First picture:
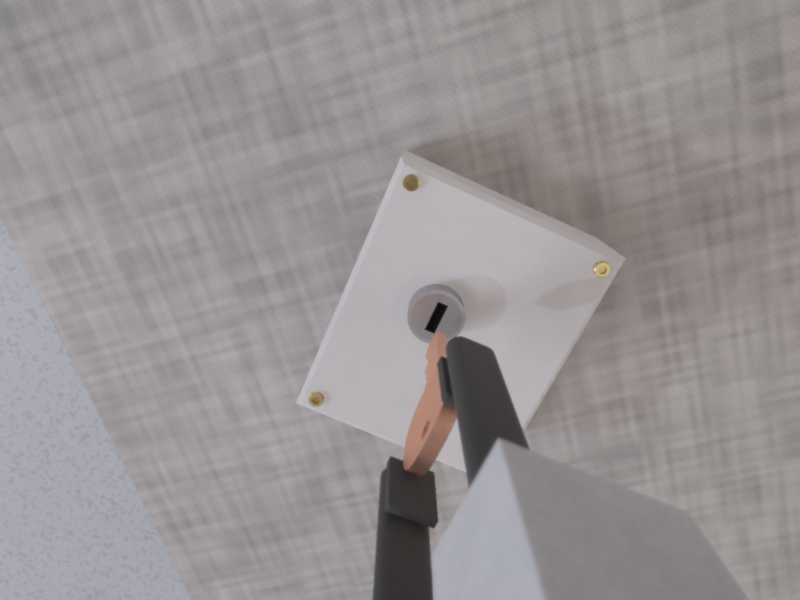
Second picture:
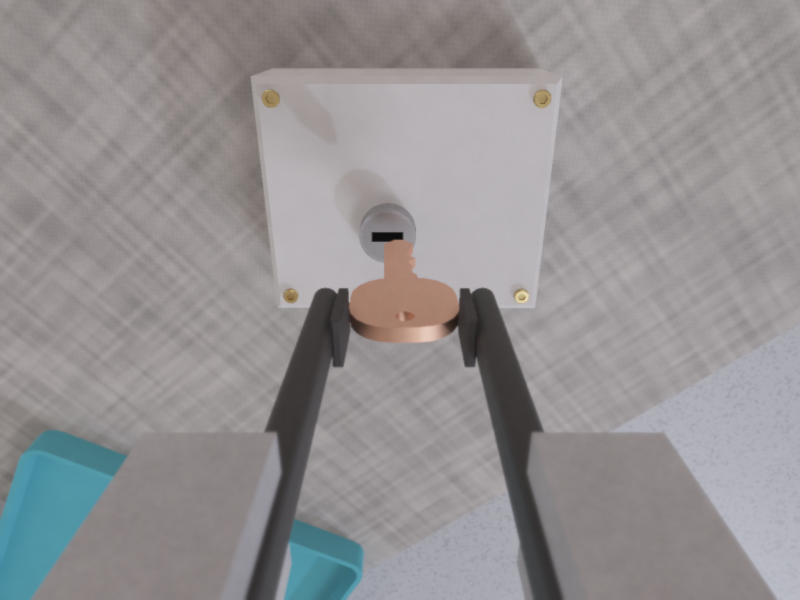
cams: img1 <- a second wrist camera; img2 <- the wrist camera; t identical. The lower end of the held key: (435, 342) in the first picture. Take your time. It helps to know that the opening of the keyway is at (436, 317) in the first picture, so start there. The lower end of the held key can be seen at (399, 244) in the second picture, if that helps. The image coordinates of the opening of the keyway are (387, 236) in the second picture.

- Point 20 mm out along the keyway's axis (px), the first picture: (437, 344)
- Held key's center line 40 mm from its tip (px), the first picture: (433, 419)
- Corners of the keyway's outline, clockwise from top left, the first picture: (438, 301), (448, 305), (434, 333), (424, 329)
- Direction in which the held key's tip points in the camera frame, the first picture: [0.06, -0.33, 0.94]
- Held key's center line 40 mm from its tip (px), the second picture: (404, 312)
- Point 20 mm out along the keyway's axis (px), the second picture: (385, 263)
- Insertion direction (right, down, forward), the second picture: [0.00, -0.45, 0.89]
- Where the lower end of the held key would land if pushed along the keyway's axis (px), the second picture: (399, 232)
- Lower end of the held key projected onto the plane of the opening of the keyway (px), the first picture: (434, 330)
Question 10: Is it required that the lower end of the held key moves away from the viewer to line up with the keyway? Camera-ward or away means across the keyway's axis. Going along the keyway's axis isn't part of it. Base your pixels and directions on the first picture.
No
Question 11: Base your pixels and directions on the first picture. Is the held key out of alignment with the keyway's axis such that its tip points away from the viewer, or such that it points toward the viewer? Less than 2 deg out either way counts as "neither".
neither
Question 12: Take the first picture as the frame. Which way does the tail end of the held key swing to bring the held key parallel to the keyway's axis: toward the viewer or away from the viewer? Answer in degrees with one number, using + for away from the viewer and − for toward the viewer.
-2
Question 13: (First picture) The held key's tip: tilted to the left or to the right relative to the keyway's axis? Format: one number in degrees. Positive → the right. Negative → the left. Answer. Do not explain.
1
